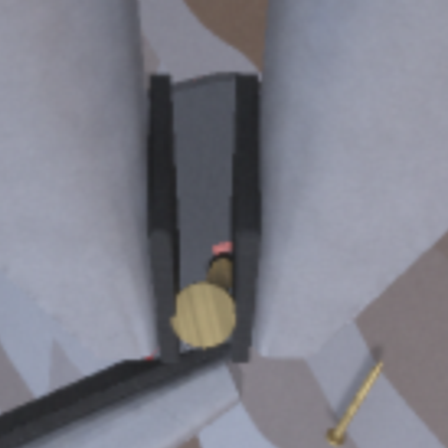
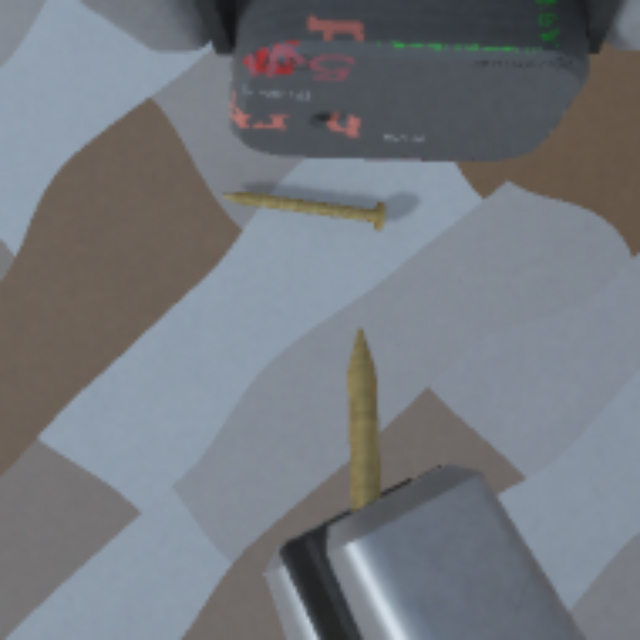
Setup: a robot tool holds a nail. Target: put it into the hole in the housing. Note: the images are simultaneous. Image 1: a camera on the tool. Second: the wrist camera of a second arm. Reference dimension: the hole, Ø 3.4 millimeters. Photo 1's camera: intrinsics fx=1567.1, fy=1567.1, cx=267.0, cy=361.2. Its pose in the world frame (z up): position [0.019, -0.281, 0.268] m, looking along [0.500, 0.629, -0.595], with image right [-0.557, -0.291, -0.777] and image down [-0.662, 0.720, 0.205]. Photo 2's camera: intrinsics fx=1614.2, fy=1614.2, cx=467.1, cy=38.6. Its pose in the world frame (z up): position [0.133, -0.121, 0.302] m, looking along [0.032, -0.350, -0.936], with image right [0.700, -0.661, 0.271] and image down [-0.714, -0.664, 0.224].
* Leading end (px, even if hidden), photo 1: [225, 266]
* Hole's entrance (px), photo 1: [223, 266]
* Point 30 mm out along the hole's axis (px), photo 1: [227, 305]
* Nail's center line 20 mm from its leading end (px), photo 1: [212, 294]
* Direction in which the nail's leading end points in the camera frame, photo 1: [0.03, -0.19, 0.98]
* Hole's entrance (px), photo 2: [331, 120]
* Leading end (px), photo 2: [360, 328]
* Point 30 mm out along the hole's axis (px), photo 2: [332, 448]
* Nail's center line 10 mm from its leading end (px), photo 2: [364, 440]
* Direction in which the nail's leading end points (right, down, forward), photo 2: [-0.07, -0.89, 0.46]
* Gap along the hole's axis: 19.4 mm
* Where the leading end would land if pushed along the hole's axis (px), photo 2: [357, 123]
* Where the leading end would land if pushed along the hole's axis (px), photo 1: [222, 244]

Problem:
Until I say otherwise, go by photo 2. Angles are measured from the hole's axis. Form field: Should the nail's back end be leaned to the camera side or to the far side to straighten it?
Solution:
The back end should be leaned 4° to the far side.

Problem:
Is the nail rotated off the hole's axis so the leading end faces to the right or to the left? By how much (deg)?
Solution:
1° left

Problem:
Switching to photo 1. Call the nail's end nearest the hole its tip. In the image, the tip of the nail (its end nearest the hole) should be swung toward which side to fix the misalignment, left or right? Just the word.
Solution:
left
